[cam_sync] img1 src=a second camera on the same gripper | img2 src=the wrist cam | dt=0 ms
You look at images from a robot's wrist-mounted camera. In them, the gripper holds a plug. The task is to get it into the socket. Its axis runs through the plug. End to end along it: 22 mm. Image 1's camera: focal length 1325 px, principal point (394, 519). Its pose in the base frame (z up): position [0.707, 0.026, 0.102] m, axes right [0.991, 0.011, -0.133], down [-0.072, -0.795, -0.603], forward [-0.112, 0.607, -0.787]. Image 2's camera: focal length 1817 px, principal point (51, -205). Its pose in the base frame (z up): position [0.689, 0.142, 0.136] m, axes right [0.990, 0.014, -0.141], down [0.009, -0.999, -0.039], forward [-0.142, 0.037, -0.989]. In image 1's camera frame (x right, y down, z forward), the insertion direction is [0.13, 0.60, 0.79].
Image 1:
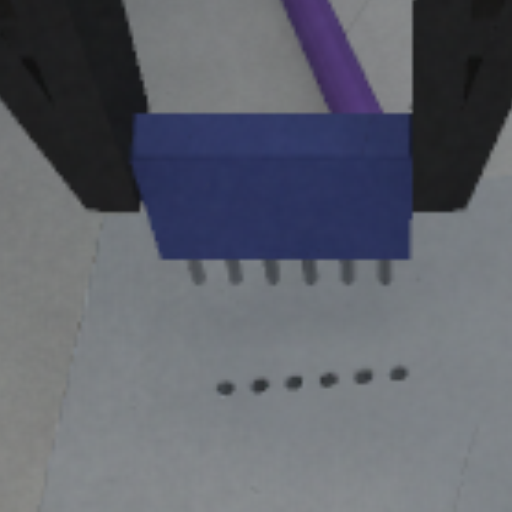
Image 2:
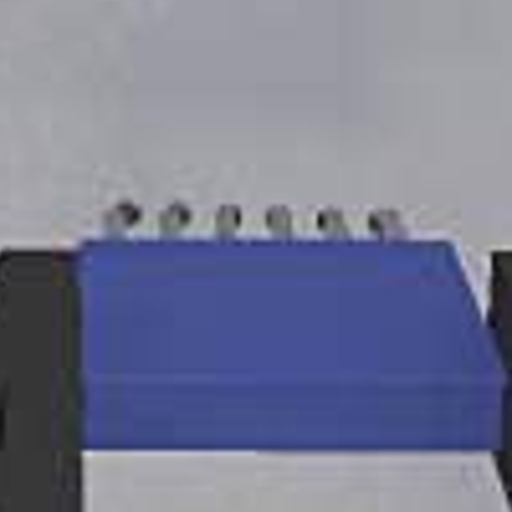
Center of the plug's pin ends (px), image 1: (292, 278)
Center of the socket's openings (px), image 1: (310, 380)
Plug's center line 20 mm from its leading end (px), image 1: (274, 147)
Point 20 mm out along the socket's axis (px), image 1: (269, 224)
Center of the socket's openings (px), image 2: (253, 219)
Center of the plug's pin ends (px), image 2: (251, 217)
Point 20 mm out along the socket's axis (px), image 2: (242, 284)
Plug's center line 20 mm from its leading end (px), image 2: (289, 398)
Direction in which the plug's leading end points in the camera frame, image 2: [0.01, -0.25, 0.97]
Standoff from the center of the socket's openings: 11.5 mm
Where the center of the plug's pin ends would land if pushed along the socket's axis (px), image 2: (257, 185)
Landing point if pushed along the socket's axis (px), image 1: (314, 363)

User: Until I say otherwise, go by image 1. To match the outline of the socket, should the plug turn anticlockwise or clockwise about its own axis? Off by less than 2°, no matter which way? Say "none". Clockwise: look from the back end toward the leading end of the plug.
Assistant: none

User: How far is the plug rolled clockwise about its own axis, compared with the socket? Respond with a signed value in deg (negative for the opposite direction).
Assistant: 0

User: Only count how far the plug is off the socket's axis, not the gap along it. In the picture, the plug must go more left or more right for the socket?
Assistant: More left

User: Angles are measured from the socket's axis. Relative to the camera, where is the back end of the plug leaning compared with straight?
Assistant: Toward the camera

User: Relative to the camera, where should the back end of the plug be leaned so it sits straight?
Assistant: Away from the camera

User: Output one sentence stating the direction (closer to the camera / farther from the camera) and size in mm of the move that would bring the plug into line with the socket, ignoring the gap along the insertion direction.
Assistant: Move it 2.2 mm closer to the camera.

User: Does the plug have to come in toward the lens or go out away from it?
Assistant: in

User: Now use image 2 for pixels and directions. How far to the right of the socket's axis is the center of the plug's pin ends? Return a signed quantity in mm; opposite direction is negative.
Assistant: 0.3
